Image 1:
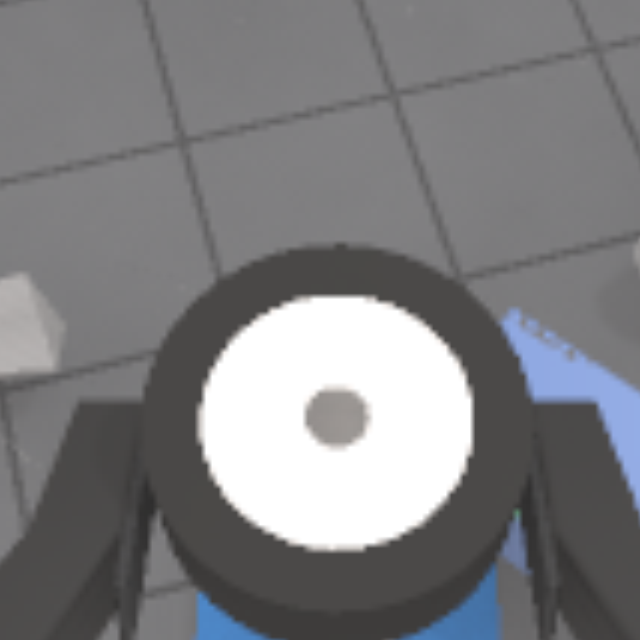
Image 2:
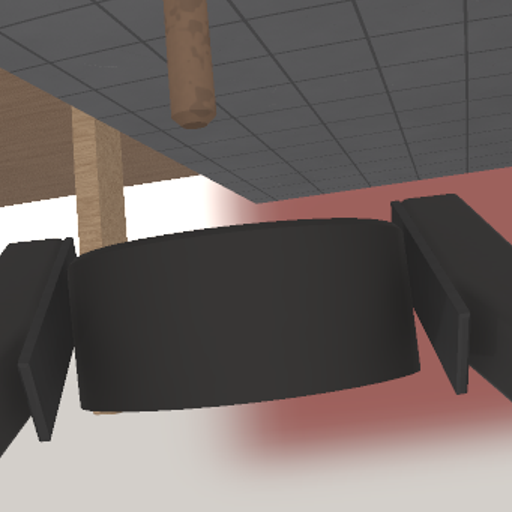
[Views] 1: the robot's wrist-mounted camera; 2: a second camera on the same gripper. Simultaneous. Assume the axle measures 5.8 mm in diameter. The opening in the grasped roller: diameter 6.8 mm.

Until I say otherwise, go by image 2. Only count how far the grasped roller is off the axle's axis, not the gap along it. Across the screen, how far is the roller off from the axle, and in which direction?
4 mm to the right
